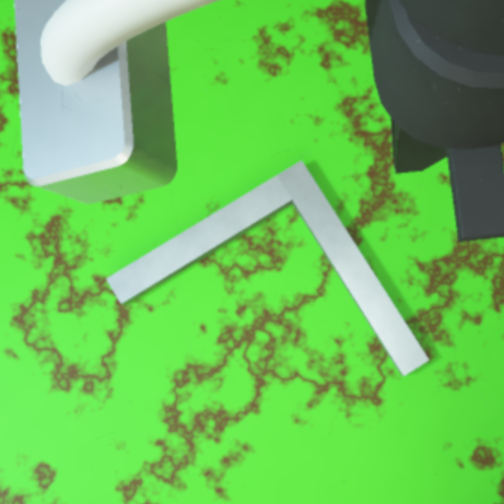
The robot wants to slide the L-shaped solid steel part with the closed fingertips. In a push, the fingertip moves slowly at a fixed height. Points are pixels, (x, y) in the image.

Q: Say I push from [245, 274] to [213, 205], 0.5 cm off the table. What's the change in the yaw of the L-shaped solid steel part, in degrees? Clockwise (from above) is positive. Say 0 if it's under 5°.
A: 13
